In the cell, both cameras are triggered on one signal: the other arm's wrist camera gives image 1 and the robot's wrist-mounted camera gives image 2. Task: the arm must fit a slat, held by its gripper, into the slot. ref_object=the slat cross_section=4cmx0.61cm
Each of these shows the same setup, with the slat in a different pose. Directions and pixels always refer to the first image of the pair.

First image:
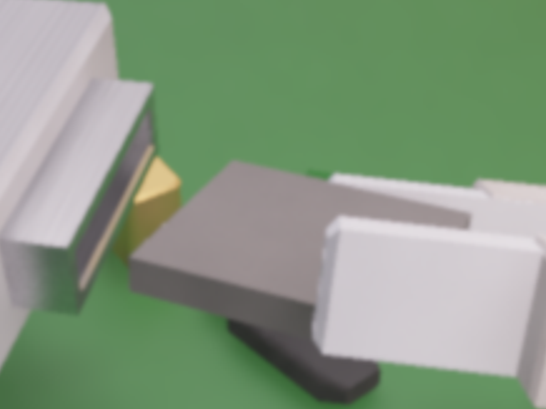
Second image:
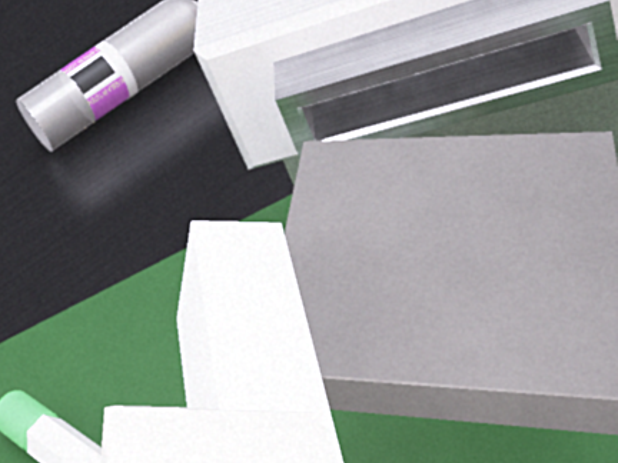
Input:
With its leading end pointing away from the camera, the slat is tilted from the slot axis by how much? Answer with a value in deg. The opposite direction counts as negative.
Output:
8
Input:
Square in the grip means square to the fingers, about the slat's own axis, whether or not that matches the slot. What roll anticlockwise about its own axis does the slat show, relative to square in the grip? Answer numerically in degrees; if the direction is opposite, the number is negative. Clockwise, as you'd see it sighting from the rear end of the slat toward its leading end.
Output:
19
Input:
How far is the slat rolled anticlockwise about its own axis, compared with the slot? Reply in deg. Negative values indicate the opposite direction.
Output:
-10
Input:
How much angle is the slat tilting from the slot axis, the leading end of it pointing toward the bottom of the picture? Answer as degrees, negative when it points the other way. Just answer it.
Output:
-6
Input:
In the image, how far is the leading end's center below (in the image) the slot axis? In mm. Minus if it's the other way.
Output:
3.1
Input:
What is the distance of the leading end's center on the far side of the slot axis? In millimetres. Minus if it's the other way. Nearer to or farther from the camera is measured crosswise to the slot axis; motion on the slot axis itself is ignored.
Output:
0.4
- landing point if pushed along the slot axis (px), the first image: (116, 213)

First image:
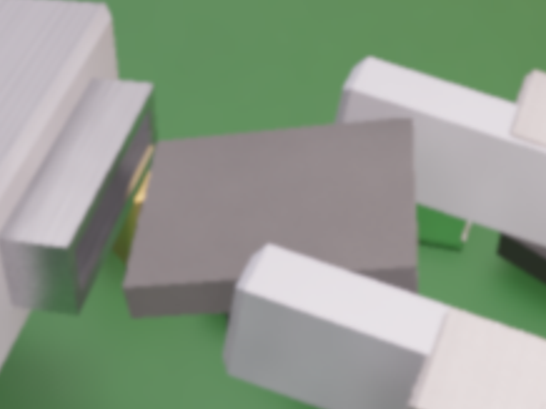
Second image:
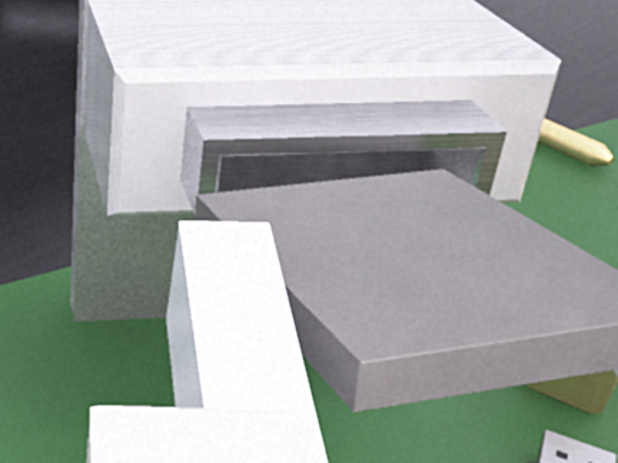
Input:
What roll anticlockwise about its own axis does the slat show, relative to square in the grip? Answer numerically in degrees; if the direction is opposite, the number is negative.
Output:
2
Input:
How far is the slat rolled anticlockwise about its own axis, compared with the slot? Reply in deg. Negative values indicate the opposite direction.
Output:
0
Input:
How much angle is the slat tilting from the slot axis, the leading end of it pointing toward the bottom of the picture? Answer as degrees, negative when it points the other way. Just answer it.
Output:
11
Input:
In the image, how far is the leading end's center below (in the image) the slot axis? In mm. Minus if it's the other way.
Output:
4.4
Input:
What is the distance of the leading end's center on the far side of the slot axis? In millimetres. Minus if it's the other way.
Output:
-5.3
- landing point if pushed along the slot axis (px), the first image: (105, 220)

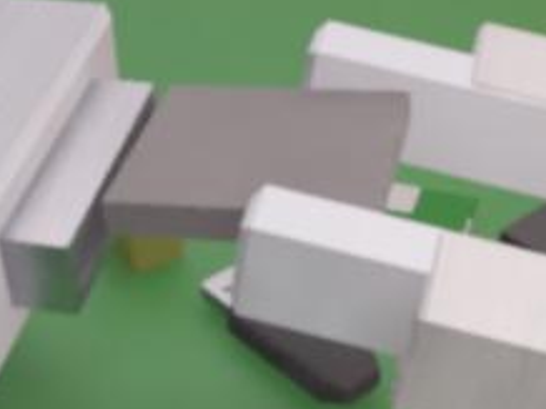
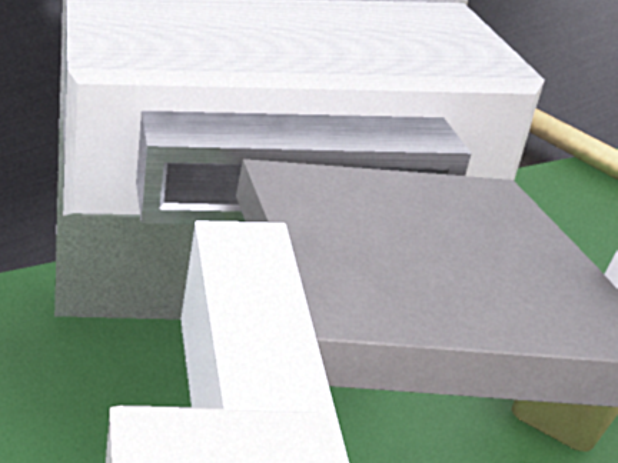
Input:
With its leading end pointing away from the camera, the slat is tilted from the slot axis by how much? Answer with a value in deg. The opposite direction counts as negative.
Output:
2
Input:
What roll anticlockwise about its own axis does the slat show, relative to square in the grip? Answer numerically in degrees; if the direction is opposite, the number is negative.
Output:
-3
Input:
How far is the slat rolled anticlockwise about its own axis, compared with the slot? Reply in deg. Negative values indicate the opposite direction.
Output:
-3
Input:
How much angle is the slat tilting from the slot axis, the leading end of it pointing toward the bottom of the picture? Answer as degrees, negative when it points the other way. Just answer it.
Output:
4
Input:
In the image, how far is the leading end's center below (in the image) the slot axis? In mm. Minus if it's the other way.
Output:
-6.8
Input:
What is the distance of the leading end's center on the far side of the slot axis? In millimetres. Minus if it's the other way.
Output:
7.6
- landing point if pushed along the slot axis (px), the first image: (134, 154)

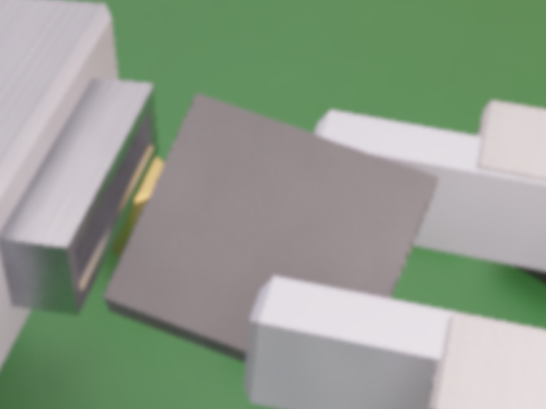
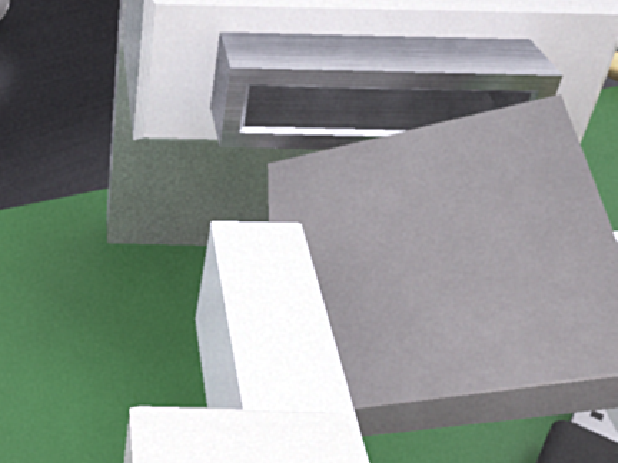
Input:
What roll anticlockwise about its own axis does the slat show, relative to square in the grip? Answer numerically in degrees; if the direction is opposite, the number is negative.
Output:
28
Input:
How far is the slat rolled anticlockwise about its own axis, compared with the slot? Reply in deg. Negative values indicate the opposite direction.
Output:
27
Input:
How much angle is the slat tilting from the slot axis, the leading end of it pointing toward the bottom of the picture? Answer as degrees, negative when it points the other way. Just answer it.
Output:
-12
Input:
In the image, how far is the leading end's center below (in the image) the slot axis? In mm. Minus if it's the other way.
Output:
0.5
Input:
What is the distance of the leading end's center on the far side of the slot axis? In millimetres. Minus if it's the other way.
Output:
3.4
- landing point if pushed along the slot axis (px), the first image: (123, 198)

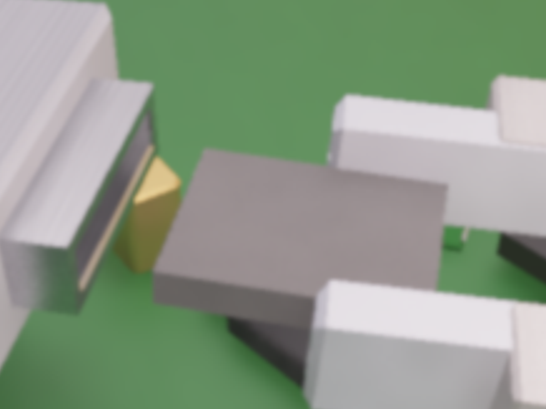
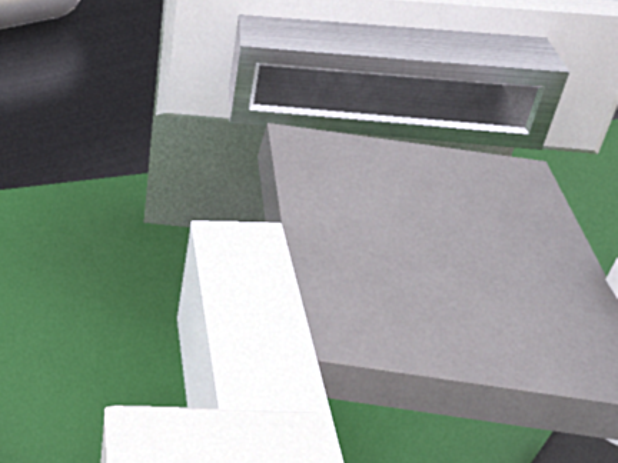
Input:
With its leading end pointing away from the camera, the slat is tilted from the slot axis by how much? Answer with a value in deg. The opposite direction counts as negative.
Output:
-4
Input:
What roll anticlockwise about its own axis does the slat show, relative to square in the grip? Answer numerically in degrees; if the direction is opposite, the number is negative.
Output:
-5
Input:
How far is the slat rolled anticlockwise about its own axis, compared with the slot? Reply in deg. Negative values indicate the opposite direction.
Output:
-5
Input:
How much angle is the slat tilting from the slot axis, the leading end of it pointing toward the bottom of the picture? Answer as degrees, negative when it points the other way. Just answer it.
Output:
-2
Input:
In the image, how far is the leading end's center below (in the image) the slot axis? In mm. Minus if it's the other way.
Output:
3.1
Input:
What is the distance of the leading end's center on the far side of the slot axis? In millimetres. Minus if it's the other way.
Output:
2.5
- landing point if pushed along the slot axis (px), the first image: (120, 213)
